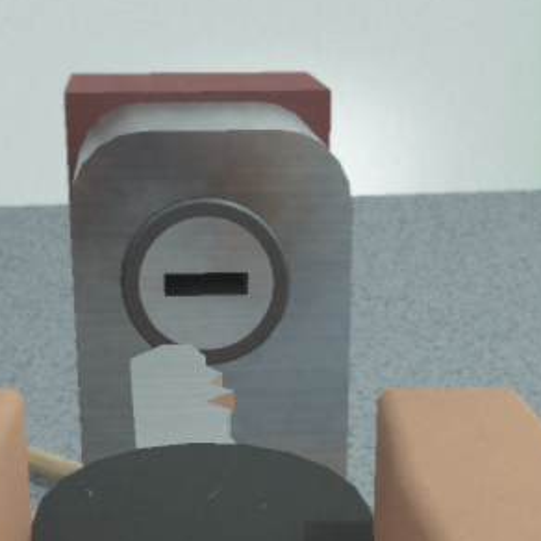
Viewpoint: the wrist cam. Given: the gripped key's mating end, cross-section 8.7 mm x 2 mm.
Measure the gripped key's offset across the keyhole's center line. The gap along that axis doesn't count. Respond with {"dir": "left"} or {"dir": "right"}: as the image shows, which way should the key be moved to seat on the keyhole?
{"dir": "right"}

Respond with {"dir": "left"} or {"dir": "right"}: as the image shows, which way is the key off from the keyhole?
{"dir": "left"}

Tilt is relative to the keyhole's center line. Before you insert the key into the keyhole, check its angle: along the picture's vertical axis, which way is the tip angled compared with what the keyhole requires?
Up
